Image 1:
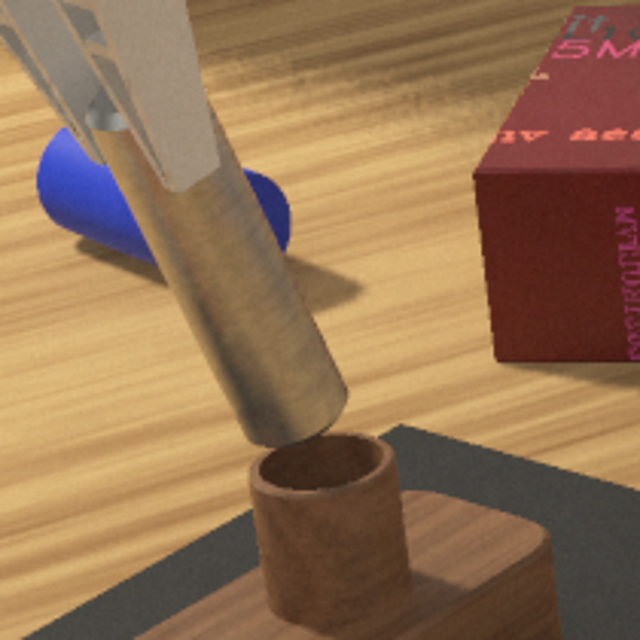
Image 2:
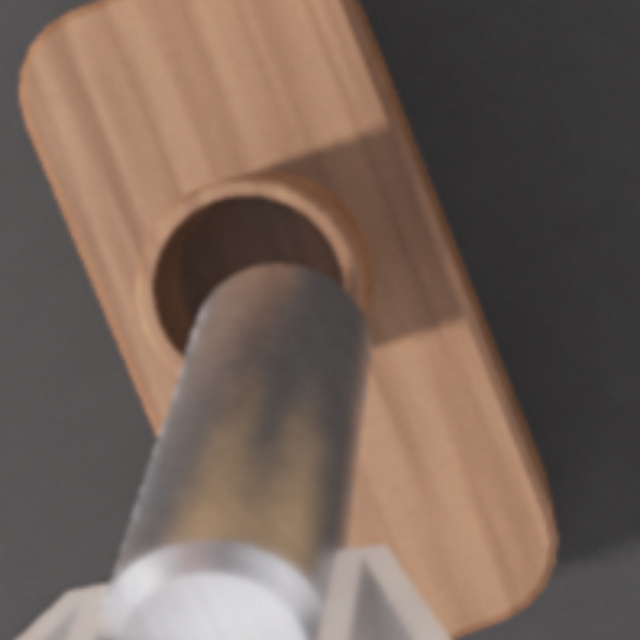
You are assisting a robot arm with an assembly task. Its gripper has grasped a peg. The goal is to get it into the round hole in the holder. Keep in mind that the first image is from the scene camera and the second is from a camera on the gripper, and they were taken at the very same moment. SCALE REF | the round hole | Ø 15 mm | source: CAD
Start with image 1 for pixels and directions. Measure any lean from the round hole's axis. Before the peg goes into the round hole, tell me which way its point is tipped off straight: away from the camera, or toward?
Away
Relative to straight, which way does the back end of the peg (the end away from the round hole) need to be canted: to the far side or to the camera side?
Far side
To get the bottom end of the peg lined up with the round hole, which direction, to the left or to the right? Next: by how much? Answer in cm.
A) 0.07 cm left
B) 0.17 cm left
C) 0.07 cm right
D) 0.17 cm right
D
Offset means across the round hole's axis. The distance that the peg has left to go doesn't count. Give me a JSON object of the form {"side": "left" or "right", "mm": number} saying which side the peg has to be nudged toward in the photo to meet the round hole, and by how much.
{"side": "right", "mm": 1.7}
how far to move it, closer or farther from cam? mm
farther, 4.4 mm
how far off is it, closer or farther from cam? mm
closer, 4.4 mm
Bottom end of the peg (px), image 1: (300, 421)
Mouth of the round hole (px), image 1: (321, 462)
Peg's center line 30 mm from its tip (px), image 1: (198, 213)
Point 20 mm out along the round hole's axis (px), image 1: (299, 310)
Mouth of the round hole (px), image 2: (248, 290)
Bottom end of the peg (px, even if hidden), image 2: (284, 340)
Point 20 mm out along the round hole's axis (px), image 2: (217, 312)
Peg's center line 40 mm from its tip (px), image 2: (226, 595)
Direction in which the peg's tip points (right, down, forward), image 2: [-0.01, -0.42, 0.91]
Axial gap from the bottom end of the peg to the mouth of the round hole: 0.78 cm
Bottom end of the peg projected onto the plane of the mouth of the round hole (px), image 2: (293, 330)
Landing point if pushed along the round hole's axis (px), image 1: (309, 479)
